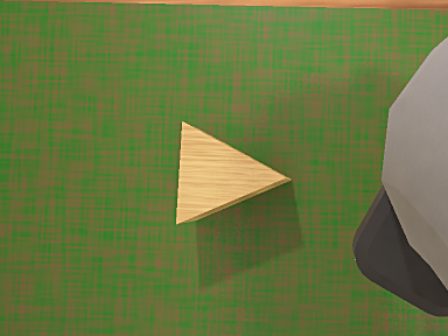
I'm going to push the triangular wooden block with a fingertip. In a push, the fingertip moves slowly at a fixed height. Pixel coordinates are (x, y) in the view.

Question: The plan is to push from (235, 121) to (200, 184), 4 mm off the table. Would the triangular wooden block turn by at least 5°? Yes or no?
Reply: Yes
